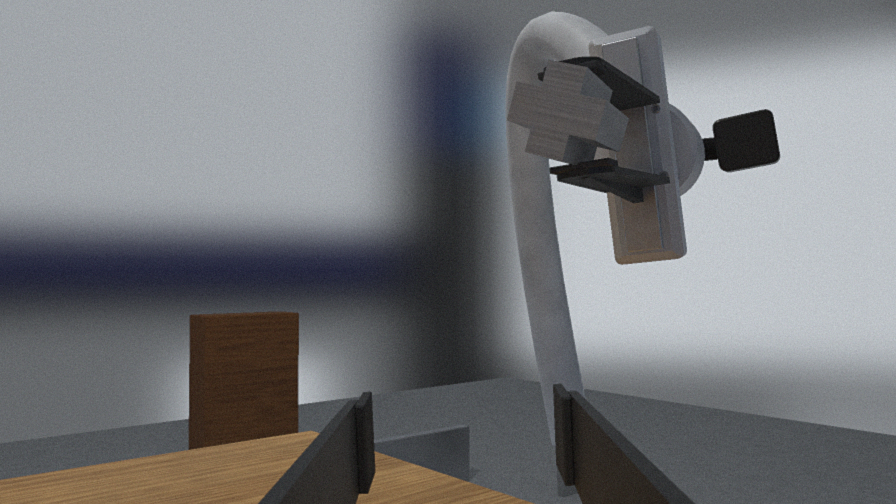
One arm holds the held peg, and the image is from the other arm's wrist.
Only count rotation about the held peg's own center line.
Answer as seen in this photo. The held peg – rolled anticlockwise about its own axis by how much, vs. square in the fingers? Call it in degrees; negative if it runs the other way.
-23
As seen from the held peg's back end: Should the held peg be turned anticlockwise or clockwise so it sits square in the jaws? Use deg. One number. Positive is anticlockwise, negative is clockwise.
-23
